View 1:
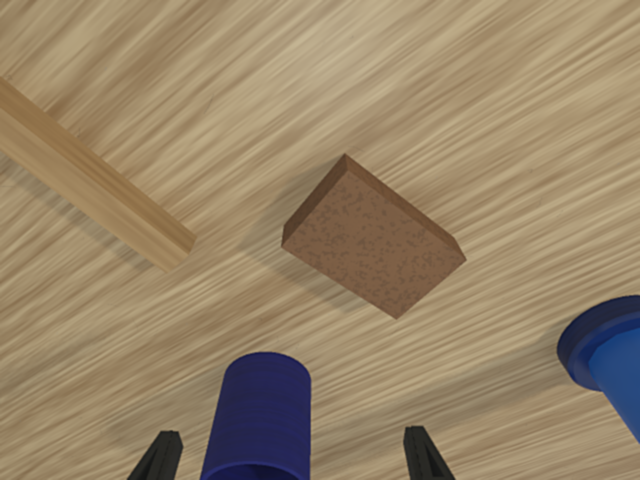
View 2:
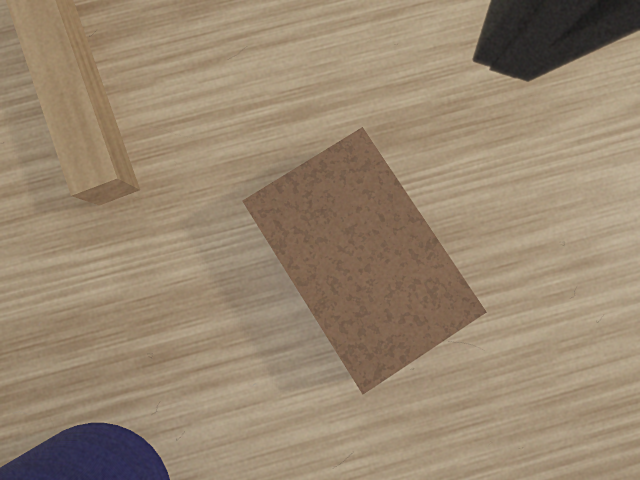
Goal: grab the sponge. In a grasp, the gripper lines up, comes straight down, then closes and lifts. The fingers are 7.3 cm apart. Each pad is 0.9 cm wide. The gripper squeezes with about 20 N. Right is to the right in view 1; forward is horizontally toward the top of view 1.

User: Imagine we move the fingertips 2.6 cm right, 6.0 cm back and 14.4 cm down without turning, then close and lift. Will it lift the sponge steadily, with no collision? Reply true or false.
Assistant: false

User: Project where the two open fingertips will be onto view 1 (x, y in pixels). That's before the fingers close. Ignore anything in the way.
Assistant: (291, 296) and (393, 294)

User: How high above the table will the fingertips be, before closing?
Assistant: 0.9 cm

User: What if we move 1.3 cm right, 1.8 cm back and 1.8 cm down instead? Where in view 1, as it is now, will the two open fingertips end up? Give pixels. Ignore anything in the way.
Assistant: (236, 419) and (422, 416)

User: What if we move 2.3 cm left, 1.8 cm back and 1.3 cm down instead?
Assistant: (138, 434) and (331, 430)

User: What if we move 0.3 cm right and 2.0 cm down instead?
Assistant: (206, 387) and (402, 383)

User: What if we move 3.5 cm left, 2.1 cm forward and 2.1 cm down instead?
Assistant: (84, 345) and (296, 341)

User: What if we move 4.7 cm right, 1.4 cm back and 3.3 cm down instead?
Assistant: (323, 381) and (498, 377)

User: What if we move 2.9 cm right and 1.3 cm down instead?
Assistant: (272, 403) and (477, 399)
